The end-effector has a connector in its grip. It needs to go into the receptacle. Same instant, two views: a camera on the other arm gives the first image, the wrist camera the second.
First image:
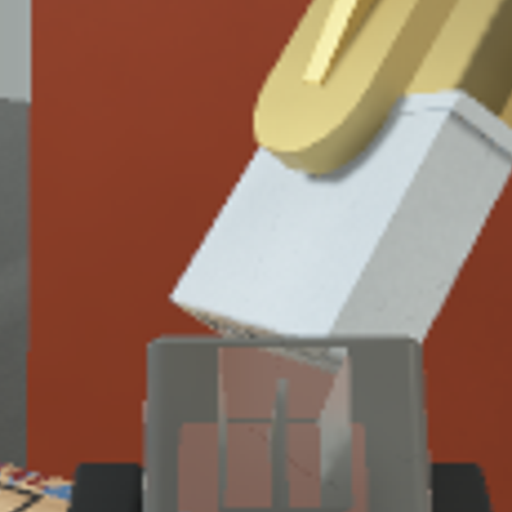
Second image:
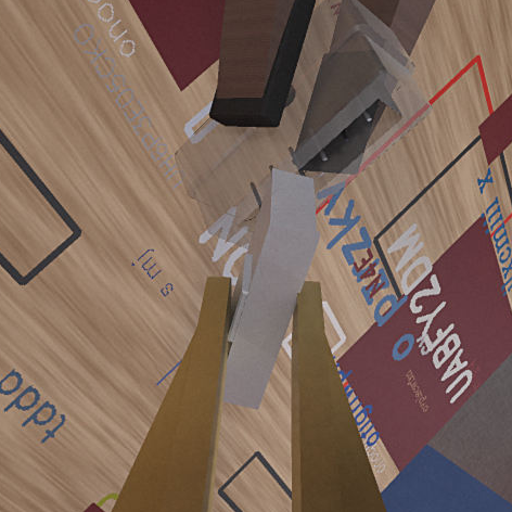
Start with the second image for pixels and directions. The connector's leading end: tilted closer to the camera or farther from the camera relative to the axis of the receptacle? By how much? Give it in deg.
29° farther
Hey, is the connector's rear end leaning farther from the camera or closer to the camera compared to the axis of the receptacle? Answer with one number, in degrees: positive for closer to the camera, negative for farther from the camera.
29
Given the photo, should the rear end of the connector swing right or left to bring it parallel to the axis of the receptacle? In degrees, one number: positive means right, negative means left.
10
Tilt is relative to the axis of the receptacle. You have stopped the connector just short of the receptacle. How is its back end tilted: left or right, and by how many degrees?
Left, 10°
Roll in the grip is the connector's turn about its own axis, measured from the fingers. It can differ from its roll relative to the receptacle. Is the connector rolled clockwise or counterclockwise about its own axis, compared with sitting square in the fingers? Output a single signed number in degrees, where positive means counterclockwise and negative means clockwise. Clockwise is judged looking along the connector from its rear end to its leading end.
-13
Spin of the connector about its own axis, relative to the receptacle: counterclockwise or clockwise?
Counterclockwise
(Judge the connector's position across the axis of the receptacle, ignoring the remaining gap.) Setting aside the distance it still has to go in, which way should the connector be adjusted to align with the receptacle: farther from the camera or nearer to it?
Nearer
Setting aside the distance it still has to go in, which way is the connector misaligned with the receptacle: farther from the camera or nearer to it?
Farther
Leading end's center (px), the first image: (267, 341)
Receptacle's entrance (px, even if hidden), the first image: (277, 388)
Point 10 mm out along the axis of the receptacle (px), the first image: (276, 271)
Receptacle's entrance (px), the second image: (317, 173)
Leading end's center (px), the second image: (266, 254)
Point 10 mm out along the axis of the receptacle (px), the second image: (334, 209)
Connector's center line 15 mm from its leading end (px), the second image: (265, 292)
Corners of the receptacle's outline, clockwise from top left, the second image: (236, 226), (378, 98), (403, 117), (264, 238)
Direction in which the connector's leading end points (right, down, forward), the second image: [0.05, -0.55, 0.83]
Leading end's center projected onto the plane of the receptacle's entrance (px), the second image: (256, 229)
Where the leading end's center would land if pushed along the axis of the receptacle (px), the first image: (267, 416)
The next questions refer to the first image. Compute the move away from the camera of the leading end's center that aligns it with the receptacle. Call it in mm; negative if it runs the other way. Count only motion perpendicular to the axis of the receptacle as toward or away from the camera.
-18.6
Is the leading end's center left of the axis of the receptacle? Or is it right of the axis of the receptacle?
Left
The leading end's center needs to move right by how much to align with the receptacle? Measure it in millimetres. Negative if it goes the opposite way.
0.9
